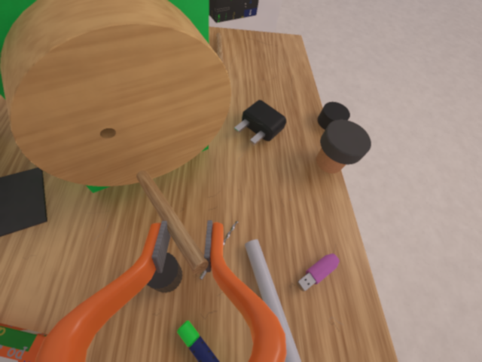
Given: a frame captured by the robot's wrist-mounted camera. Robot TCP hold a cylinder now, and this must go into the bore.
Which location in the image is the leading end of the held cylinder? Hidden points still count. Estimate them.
(142, 175)

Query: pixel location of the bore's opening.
(108, 133)

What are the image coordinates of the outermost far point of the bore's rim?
(110, 138)

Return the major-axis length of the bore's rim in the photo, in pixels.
16

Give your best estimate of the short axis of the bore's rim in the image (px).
10

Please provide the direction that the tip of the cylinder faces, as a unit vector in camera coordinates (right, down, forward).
[-0.58, -0.50, 0.64]

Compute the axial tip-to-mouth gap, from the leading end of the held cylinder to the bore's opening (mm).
12.3

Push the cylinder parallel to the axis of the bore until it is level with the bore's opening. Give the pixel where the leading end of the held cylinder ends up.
(135, 160)

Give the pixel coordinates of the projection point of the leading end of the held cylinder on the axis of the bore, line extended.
(115, 150)

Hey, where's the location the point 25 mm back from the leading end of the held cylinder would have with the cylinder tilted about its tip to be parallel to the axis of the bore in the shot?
(156, 208)

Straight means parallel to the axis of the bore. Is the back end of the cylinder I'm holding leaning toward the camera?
Yes.

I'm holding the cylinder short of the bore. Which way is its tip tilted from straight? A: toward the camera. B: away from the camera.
B

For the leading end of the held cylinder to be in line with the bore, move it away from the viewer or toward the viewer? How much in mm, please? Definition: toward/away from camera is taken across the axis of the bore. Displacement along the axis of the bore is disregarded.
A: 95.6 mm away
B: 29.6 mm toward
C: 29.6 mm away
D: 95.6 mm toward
B
